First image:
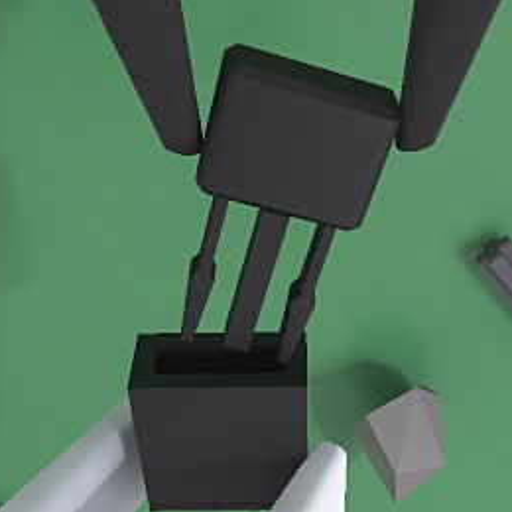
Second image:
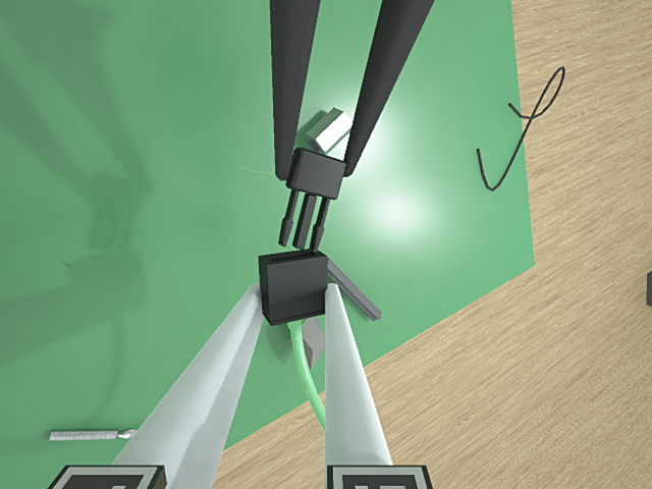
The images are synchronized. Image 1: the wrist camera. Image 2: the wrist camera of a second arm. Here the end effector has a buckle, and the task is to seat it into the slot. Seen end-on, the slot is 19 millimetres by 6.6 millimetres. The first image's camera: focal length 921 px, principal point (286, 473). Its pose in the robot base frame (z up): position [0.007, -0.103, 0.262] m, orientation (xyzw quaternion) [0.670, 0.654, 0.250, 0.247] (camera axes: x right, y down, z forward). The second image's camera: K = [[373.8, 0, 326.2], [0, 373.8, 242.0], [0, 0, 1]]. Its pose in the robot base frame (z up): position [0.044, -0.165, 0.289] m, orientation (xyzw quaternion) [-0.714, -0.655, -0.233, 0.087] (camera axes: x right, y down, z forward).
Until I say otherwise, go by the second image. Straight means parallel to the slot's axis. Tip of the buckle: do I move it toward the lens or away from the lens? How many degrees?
Away from the lens, 7°
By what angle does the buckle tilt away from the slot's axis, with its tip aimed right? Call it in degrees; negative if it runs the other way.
-16
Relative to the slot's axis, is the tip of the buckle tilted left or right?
Left
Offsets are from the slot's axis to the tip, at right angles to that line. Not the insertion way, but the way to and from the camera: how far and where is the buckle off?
1 mm too far from the camera
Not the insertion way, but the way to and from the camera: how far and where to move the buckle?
1 mm closer to the camera
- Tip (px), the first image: (235, 341)
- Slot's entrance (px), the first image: (219, 359)
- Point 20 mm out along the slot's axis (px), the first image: (208, 236)
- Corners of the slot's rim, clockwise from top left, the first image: (156, 346), (285, 344), (285, 372), (151, 374)
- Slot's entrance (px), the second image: (292, 255)
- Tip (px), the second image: (297, 247)
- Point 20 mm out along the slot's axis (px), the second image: (291, 207)
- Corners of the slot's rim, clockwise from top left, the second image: (267, 256), (310, 250), (317, 254), (272, 261)
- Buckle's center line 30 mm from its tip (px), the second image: (315, 176)
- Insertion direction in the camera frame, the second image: [0.01, 0.96, 0.28]
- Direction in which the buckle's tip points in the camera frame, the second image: [-0.25, 0.96, 0.13]
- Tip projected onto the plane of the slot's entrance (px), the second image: (297, 254)
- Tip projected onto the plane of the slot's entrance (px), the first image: (236, 357)
